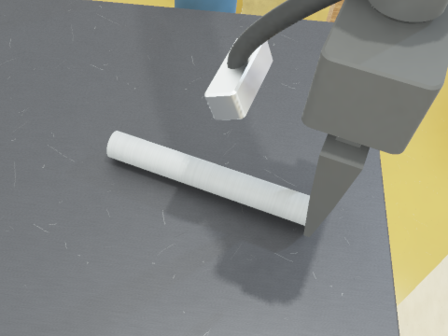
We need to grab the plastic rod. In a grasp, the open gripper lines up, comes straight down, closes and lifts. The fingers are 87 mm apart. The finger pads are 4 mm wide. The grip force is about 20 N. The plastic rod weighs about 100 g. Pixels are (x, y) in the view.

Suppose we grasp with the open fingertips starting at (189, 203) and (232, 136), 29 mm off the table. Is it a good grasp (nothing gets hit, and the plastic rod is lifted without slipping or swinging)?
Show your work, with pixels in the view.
Way in: clear.
Between the pads: nothing. They close 2 mm short of it.
Answer: No.
